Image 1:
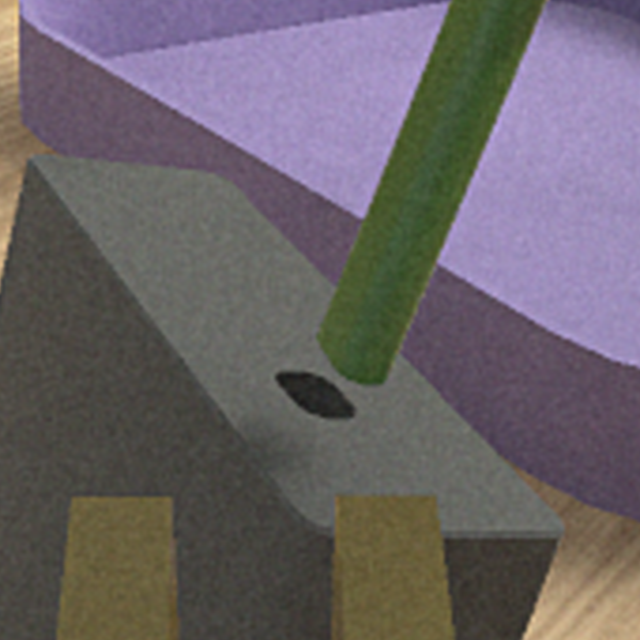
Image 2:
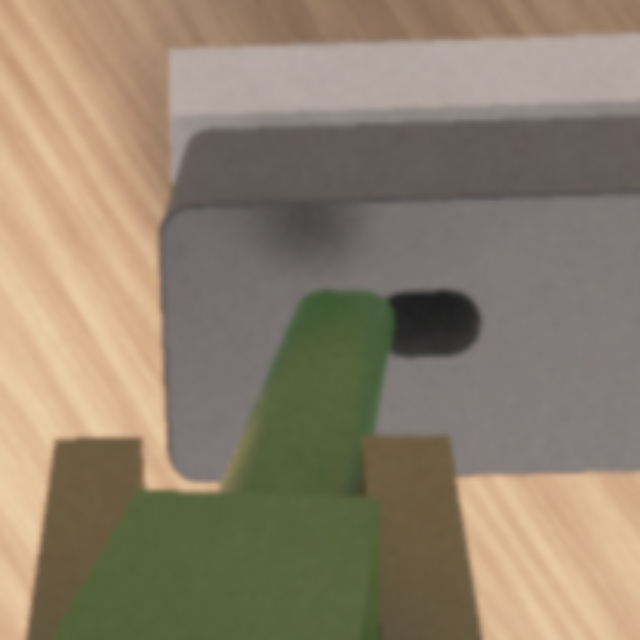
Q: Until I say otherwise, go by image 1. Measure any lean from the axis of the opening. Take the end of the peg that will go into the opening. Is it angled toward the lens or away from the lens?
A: Away from the lens
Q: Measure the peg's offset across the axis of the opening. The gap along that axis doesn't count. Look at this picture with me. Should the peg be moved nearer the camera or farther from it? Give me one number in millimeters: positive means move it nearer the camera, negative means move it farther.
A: -7.6 mm
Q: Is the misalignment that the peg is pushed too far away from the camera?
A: No
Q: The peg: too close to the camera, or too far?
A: Too close
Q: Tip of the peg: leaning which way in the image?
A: Left
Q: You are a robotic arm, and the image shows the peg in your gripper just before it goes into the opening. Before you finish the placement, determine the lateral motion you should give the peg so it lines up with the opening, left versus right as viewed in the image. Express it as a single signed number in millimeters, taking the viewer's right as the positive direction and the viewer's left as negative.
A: -2.0 mm
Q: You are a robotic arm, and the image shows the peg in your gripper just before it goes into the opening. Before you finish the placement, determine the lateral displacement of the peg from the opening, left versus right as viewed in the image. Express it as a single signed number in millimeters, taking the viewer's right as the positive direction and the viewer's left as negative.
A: +2.0 mm
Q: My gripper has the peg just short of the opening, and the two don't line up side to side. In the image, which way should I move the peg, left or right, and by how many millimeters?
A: Left, 2.0 mm
